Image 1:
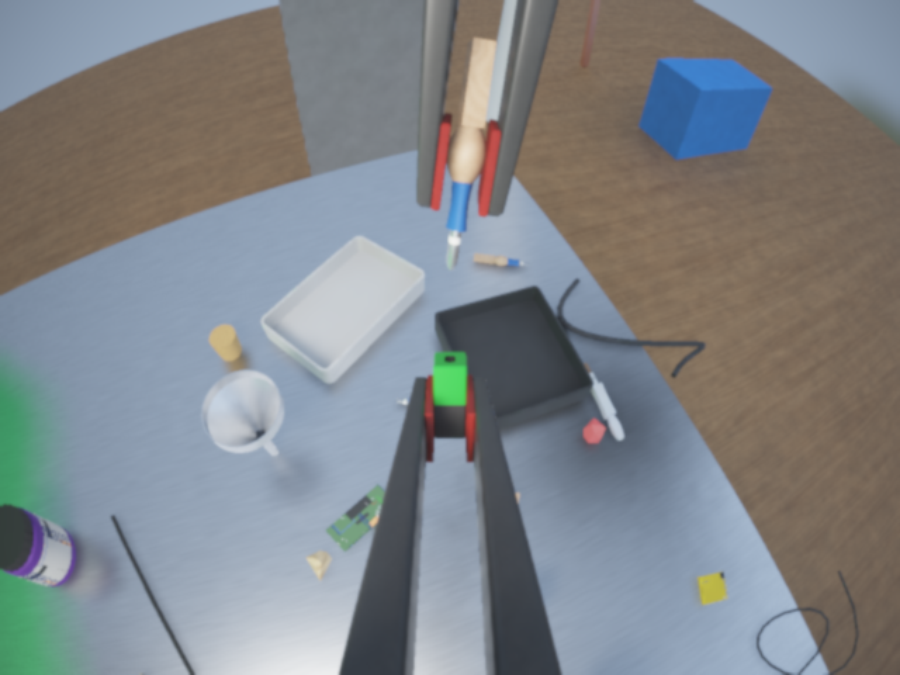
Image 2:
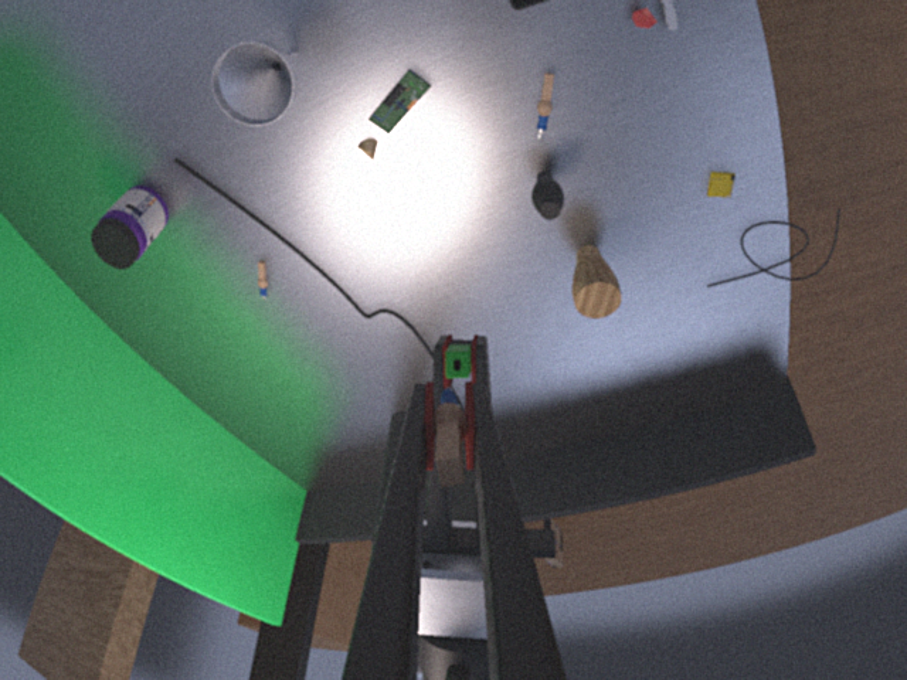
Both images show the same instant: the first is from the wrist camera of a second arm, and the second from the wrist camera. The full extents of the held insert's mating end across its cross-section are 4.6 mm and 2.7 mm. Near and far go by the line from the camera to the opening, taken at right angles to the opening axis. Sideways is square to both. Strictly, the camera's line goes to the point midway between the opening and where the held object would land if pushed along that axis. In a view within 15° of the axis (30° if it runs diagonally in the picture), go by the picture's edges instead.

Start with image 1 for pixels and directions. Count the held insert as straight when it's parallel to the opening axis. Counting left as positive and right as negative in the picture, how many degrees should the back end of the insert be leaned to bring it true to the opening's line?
7°
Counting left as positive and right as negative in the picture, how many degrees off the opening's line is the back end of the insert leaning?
-7°
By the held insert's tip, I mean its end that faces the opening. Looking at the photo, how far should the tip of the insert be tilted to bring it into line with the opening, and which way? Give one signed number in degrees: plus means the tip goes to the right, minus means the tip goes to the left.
7°
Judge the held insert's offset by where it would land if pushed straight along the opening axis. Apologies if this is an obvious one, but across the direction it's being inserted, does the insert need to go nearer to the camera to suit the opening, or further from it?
further
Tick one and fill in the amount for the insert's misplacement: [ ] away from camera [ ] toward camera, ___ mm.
Toward camera, 2.6 mm
